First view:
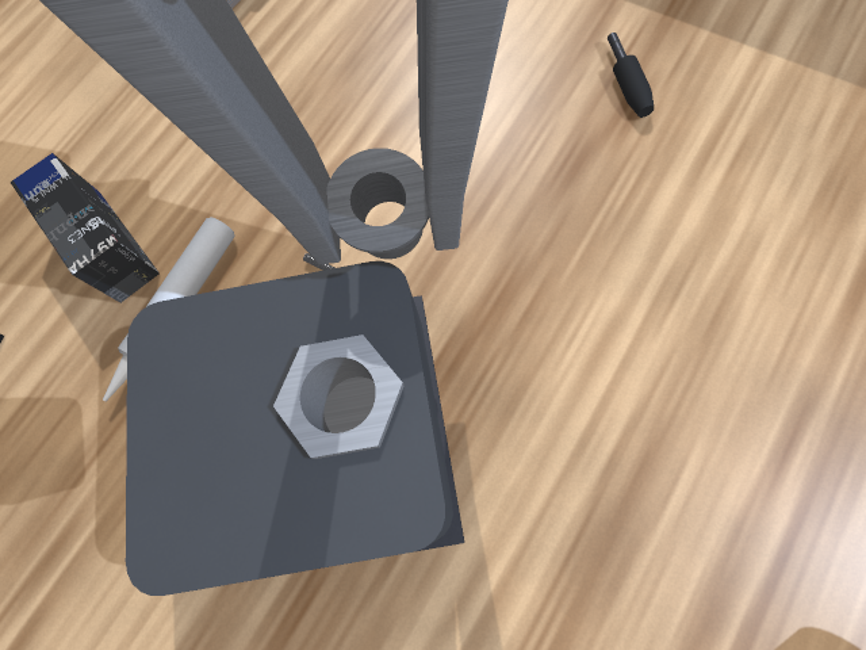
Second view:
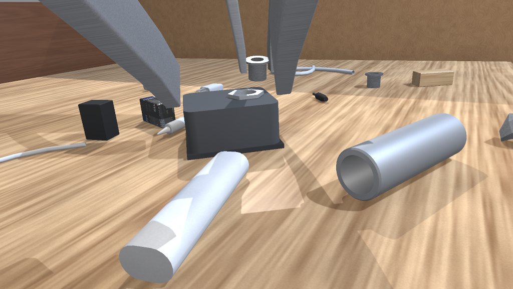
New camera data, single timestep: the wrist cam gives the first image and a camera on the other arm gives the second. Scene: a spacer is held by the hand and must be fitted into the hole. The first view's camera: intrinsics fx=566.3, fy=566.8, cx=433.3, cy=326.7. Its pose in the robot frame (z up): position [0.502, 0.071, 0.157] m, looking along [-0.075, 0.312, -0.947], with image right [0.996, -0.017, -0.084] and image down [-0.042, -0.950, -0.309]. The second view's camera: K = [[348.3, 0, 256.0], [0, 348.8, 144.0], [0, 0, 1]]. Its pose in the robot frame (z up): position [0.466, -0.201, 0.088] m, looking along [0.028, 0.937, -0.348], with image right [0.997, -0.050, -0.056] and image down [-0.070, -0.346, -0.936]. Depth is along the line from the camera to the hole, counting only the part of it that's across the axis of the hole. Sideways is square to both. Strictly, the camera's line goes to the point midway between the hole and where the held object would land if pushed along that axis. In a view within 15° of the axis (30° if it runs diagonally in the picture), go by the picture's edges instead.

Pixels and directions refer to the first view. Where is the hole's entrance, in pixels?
(337, 394)
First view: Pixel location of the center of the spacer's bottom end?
(389, 225)
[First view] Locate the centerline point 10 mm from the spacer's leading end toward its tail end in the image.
(383, 212)
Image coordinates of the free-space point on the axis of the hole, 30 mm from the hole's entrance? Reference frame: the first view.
(298, 363)
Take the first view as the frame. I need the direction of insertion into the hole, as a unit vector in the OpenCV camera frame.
[0.08, 0.31, 0.95]
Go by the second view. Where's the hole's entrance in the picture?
(245, 92)
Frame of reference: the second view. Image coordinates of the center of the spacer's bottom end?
(257, 78)
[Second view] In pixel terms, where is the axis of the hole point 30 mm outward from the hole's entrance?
(243, 56)
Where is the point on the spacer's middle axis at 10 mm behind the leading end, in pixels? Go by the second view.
(257, 68)
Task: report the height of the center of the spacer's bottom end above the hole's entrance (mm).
4
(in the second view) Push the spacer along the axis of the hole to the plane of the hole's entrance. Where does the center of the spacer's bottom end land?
(257, 82)
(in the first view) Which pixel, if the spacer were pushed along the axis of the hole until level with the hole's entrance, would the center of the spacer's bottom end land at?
(391, 233)
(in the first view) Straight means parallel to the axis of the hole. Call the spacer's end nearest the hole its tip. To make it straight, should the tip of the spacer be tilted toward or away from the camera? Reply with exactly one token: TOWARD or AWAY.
TOWARD
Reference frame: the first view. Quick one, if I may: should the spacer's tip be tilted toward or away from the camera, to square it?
Toward
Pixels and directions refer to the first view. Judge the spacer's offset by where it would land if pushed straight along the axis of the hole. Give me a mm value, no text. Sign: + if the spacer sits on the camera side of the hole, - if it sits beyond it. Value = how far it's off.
-31
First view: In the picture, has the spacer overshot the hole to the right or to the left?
It has overshot to the right.
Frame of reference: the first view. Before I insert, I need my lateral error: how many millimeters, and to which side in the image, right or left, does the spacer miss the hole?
32 mm, right
